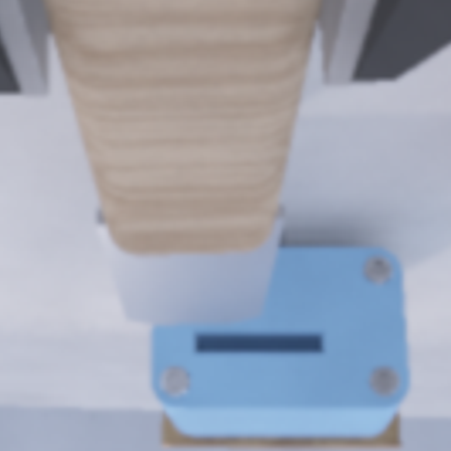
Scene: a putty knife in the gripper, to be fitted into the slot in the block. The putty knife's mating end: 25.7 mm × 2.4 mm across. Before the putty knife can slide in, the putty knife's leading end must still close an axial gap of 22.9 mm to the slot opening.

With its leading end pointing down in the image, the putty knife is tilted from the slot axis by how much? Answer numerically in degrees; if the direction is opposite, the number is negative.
-1
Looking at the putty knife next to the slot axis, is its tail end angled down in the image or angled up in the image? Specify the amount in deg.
down, 1 degree
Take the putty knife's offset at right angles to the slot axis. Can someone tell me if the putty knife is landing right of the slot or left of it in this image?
It's landing left of it.
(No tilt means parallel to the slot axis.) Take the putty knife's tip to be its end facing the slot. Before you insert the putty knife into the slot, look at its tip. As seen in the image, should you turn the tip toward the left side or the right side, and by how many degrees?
The right side, 4 degrees
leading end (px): (193, 321)
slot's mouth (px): (259, 342)
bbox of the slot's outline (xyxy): [195, 332, 323, 352]
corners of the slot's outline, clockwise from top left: (196, 333), (322, 332), (323, 351), (195, 352)
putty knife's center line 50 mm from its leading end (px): (191, 251)
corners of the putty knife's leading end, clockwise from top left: (155, 319), (232, 317), (232, 323), (155, 325)
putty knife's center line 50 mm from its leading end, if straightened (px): (168, 246)
